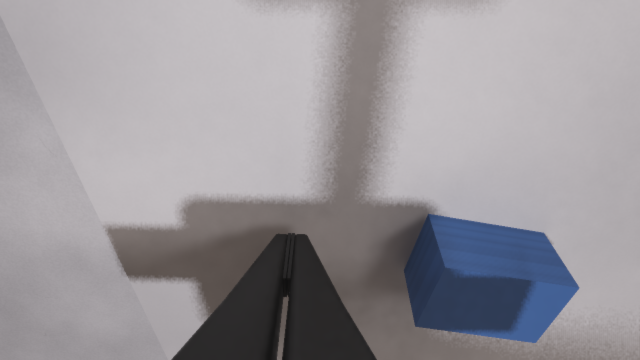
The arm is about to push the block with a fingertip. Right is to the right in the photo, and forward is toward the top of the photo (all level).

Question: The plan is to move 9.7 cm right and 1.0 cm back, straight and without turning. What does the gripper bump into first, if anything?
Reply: The block

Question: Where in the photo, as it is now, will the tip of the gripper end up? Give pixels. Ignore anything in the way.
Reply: (582, 266)

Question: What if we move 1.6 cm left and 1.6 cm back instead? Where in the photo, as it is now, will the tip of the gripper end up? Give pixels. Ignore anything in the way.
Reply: (247, 276)

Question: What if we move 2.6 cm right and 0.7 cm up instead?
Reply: (374, 257)
